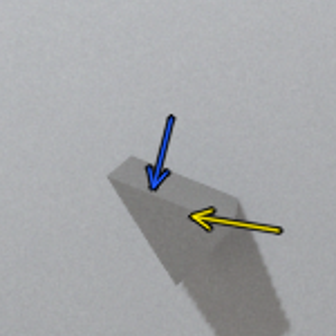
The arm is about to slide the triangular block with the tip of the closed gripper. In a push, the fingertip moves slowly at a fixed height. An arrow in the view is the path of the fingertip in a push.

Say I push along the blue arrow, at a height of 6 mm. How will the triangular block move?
It slides, and turns counterclockwise by about 30° (seen from above).
